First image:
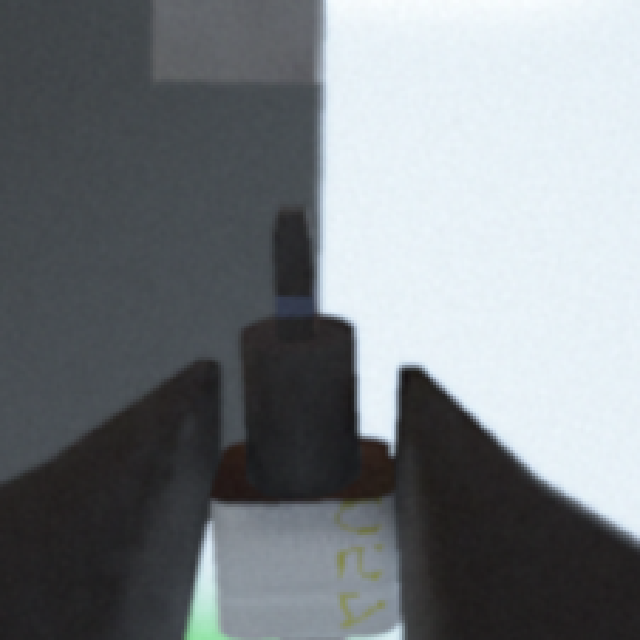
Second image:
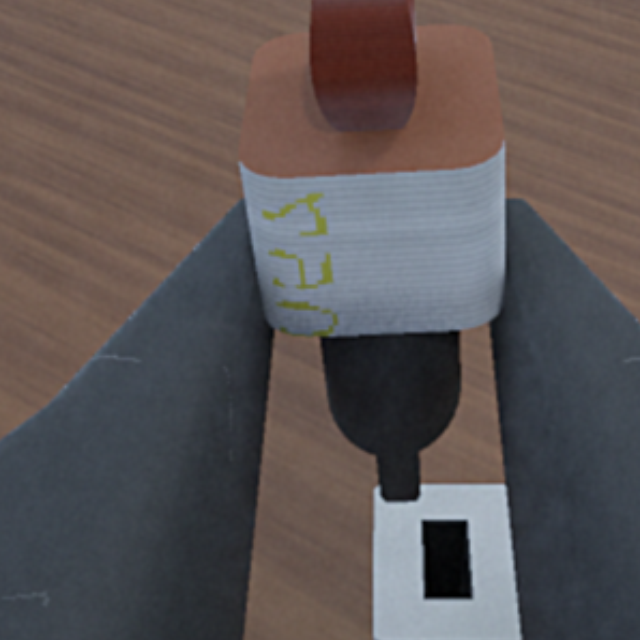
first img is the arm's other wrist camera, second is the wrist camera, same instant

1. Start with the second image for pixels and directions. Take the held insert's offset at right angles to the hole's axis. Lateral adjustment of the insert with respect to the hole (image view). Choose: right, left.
Right

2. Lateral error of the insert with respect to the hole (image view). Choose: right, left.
Left

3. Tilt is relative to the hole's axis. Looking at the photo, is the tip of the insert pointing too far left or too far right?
It's pointing too far right.

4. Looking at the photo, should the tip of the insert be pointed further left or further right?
It should be pointed further left.

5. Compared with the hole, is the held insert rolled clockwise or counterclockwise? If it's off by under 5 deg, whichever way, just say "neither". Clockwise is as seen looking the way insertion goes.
neither

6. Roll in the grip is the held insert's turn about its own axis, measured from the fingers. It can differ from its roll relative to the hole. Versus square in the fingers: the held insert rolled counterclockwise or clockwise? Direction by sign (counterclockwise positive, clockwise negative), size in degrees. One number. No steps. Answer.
0
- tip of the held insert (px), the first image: [292, 209]
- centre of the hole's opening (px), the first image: [245, 81]
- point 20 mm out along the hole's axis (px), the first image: [244, 310]
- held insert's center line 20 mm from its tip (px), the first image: [303, 427]
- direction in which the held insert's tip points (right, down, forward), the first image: [-0.04, -0.98, -0.21]
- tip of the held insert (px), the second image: [401, 475]
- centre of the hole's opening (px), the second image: [446, 558]
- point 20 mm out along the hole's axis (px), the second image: [455, 397]
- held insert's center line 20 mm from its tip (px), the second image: [386, 290]
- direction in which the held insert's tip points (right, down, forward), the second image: [0.06, 0.76, 0.65]
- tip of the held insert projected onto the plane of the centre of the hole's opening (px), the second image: [400, 558]
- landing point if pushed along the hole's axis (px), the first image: [294, 82]
